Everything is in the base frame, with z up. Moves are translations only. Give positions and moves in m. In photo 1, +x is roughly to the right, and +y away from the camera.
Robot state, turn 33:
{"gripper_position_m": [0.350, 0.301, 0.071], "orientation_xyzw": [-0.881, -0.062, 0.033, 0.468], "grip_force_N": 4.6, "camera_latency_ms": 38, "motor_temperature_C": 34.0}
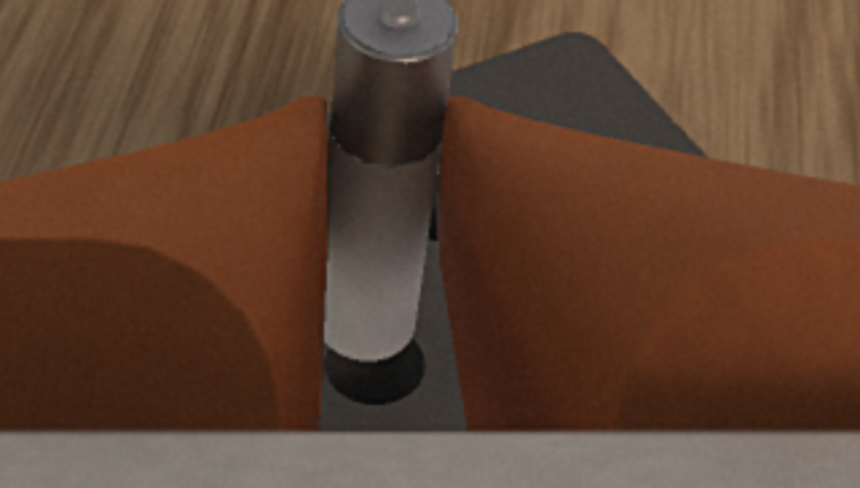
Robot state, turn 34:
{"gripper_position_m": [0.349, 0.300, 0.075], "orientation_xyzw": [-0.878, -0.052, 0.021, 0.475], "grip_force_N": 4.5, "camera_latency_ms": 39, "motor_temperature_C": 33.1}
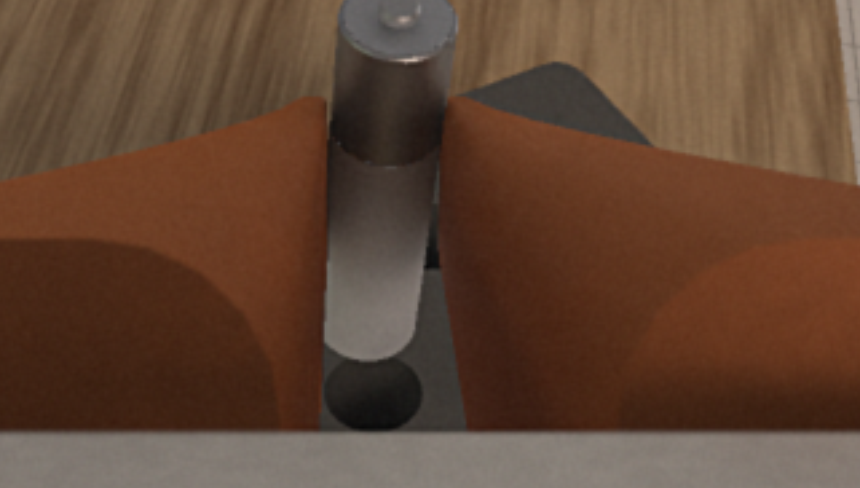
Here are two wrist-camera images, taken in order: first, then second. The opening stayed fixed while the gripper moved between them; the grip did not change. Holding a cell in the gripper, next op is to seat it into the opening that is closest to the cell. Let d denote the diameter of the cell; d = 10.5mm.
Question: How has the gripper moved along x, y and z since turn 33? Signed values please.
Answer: [-0.001, -0.001, 0.004]
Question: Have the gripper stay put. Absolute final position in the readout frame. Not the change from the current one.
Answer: [0.349, 0.300, 0.075]
